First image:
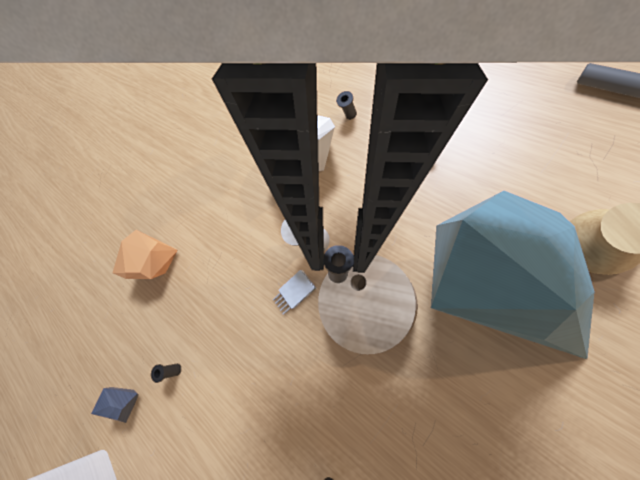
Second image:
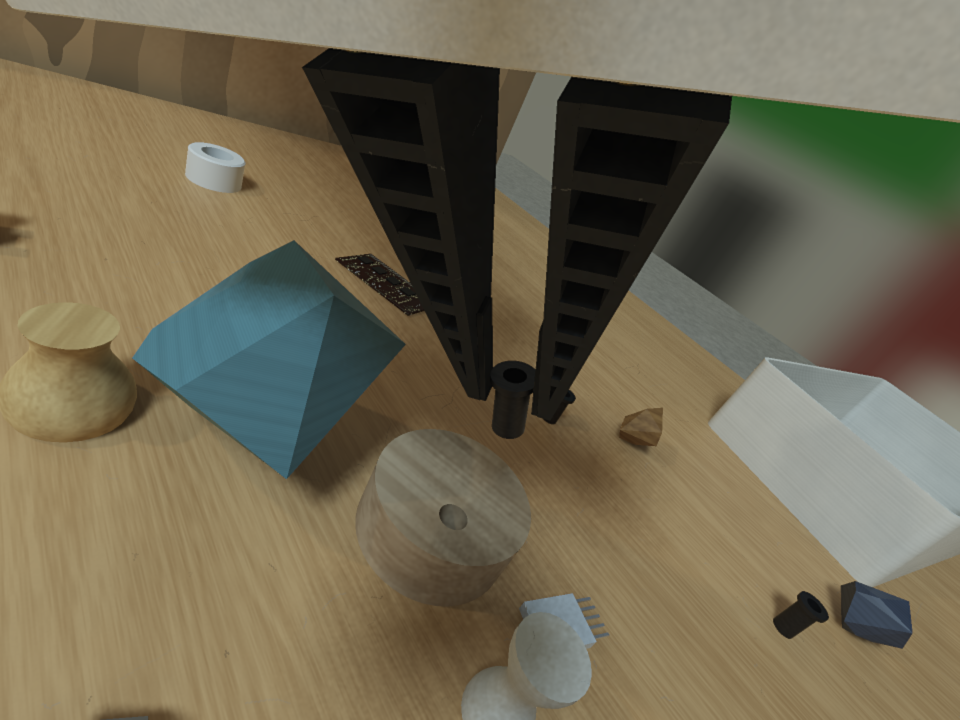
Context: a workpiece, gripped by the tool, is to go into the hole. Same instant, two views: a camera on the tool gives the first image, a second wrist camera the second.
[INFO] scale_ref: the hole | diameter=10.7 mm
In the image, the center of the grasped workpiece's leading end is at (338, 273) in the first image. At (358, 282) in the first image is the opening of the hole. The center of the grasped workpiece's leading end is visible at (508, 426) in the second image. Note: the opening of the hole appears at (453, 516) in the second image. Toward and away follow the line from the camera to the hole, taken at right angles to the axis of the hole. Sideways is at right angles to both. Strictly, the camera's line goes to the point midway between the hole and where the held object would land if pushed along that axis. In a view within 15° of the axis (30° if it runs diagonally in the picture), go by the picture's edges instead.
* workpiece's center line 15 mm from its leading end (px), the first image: (338, 263)
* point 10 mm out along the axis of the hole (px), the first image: (354, 280)
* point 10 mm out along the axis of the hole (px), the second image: (464, 498)
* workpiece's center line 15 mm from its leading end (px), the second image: (513, 389)
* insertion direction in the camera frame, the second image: [-0.40, 0.77, 0.49]
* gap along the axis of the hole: 45 mm
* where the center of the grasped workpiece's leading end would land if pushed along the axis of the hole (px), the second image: (453, 516)
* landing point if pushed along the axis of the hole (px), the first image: (358, 282)
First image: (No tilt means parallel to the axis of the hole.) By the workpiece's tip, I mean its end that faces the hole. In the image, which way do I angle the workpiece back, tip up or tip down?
Tip up
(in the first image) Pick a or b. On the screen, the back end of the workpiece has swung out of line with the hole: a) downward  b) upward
b
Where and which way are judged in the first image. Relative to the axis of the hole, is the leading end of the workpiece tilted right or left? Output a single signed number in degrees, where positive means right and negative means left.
-18
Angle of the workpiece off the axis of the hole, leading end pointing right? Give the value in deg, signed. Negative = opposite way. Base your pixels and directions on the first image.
-18
